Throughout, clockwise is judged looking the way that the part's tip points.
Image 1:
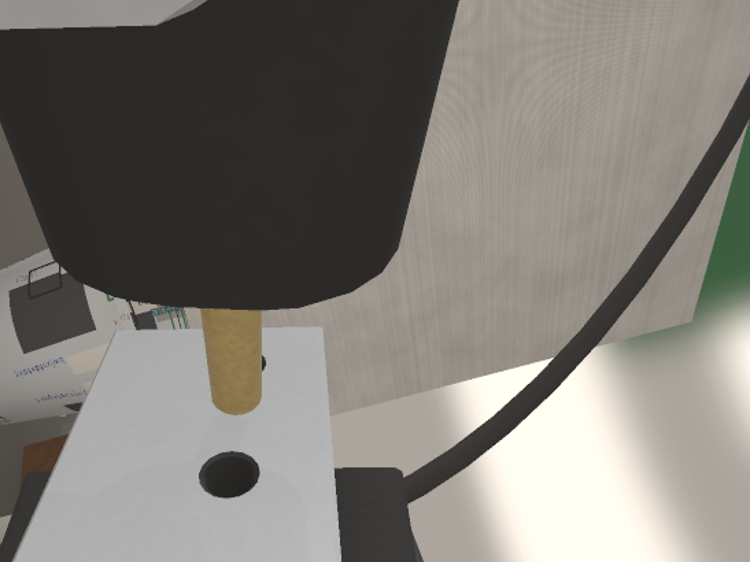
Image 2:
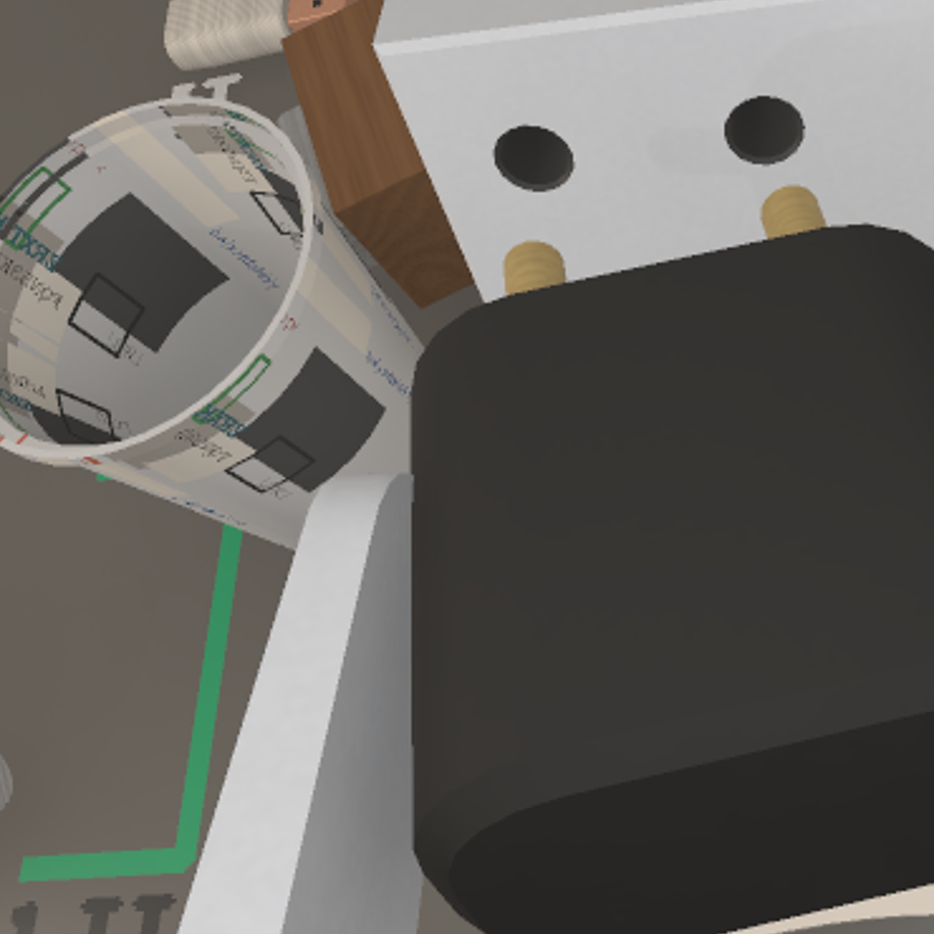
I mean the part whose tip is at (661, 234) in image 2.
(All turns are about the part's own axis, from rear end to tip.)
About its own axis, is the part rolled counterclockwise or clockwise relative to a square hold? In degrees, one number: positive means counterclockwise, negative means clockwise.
6.4
